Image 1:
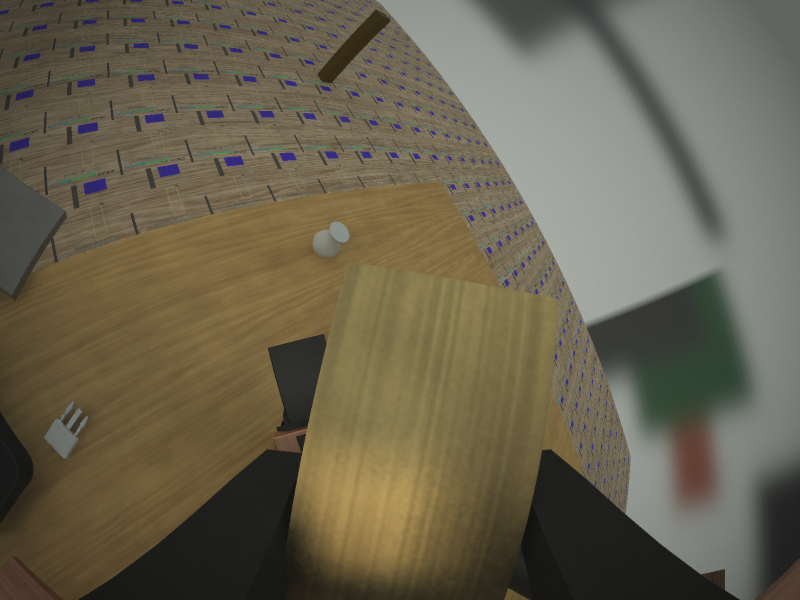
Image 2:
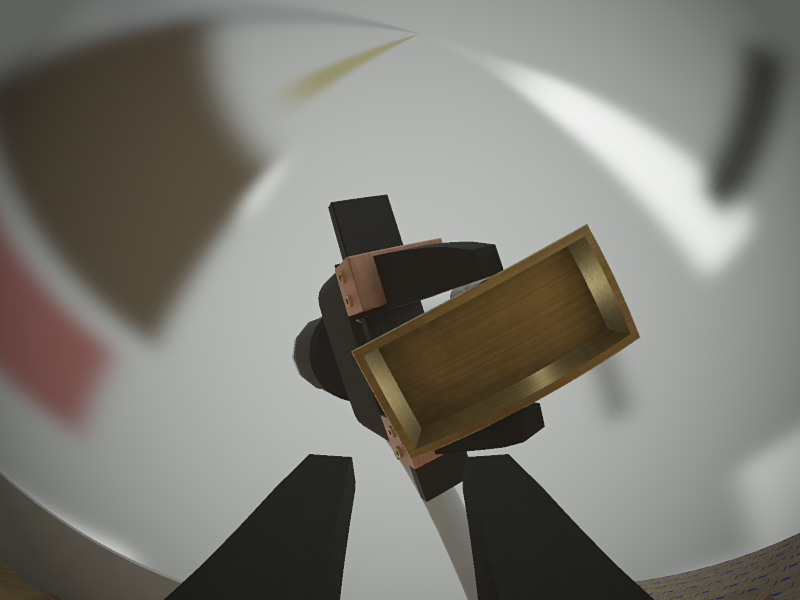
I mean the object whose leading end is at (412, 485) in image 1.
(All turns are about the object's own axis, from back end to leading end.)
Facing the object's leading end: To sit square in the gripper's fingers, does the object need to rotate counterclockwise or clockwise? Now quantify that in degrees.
11° clockwise
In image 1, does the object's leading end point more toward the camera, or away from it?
away
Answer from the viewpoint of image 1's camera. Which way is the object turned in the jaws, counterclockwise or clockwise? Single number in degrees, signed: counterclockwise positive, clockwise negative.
-11
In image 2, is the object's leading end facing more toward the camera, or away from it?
toward
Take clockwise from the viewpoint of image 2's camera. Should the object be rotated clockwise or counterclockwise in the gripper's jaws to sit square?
clockwise
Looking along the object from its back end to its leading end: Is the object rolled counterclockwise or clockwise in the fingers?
clockwise
